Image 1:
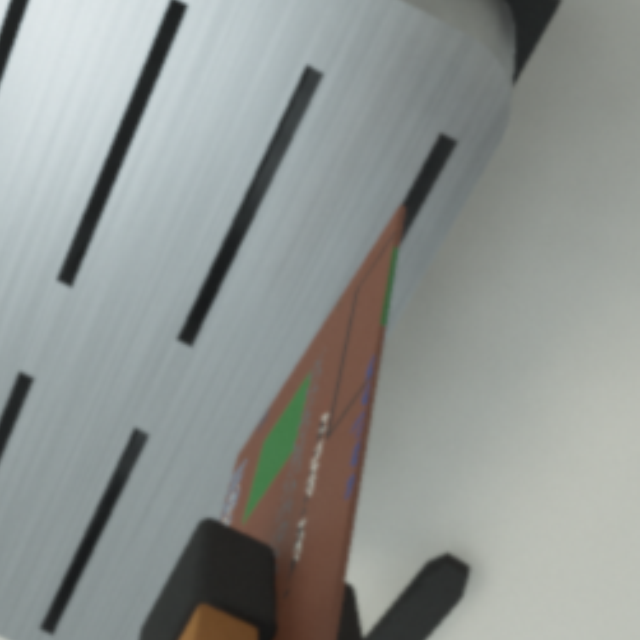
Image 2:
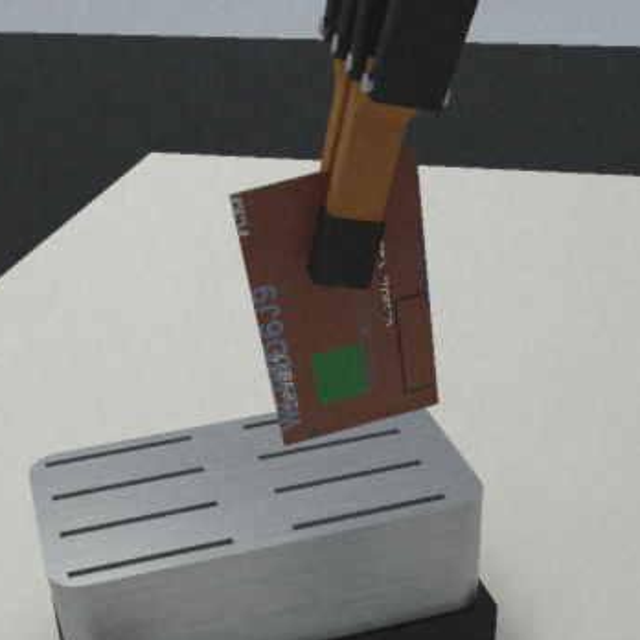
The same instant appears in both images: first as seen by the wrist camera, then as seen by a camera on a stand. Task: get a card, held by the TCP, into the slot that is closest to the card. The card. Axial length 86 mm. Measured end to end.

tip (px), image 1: (315, 340)
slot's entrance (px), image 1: (371, 277)
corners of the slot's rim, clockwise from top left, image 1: (440, 132), (458, 141), (311, 406), (295, 398)
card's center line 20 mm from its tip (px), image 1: (296, 419)
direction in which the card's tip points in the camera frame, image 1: [0.17, -0.59, 0.79]
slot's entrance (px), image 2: (369, 511)
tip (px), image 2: (361, 424)
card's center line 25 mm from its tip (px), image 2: (352, 360)
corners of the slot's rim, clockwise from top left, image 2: (291, 525), (443, 493), (446, 498), (293, 530)
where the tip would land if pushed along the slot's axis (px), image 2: (364, 503)
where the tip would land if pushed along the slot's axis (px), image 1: (341, 263)
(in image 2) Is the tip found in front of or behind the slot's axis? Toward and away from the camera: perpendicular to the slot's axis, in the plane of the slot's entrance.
behind
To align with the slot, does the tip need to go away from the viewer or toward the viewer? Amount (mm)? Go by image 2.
5.5 mm toward
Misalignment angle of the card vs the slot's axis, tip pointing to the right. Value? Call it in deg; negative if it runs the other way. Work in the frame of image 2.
+5.7
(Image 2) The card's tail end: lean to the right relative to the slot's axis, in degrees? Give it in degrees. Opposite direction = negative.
-5.7
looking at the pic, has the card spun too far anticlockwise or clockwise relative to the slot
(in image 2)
clockwise
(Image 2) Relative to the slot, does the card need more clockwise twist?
No.
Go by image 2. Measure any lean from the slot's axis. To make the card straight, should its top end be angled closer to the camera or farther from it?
It should be angled farther from the camera.
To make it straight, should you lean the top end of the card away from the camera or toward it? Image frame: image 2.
away
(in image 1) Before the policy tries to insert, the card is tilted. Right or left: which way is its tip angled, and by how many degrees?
Left, 2.9 degrees
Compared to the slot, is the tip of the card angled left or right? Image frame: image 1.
Left.
